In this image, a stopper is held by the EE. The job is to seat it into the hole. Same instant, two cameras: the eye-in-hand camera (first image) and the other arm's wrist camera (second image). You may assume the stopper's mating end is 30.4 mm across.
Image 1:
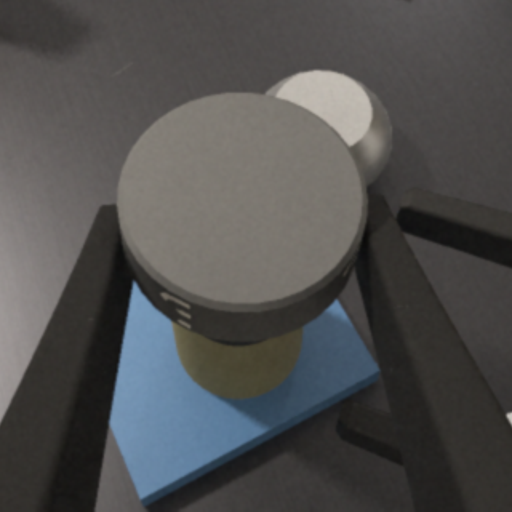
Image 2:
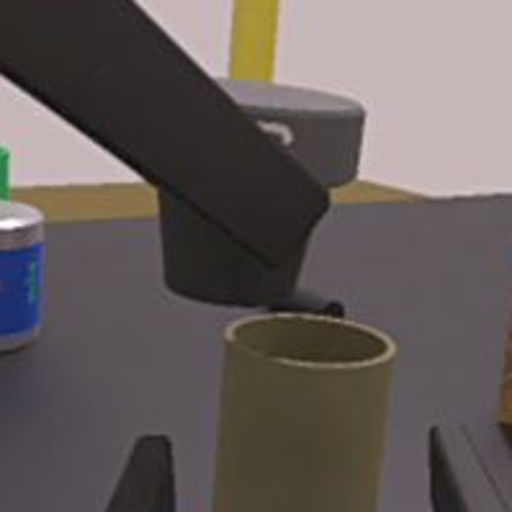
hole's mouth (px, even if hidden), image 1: [233, 230]
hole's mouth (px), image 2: [310, 338]
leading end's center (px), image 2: [229, 287]
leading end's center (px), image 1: [237, 286]
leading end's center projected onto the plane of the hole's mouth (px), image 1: [238, 308]

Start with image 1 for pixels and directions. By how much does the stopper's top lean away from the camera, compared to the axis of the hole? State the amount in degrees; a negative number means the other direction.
0

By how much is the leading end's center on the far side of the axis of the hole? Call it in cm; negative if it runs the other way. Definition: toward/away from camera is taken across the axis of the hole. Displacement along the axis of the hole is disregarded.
-1.82

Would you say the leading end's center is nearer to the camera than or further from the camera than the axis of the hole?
nearer
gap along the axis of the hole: 1.10 cm
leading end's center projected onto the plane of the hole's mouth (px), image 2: [224, 343]
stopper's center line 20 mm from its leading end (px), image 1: [240, 238]
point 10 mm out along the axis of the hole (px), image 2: [315, 290]
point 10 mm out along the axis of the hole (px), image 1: [231, 207]
